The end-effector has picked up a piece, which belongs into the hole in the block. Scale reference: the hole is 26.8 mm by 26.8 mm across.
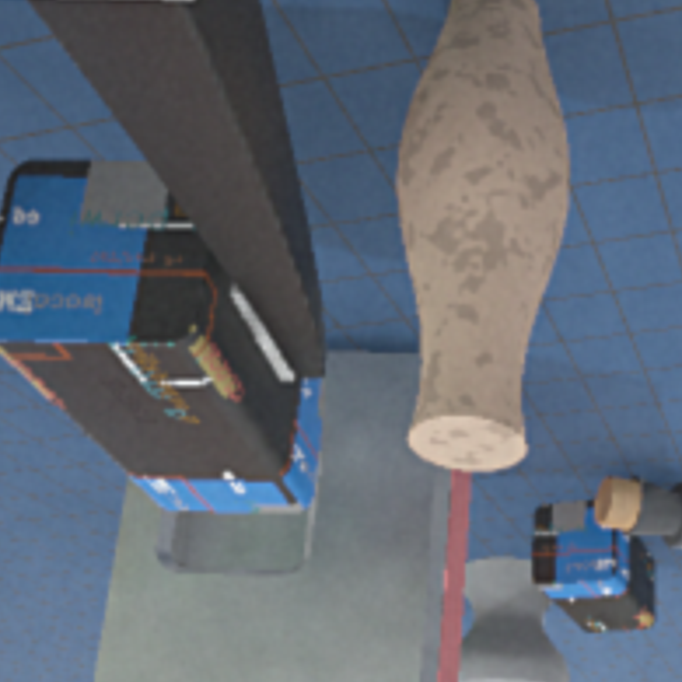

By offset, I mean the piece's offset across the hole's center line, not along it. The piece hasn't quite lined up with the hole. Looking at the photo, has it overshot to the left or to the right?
It has overshot to the right.

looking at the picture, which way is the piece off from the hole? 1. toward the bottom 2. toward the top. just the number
1

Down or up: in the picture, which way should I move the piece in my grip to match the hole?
up
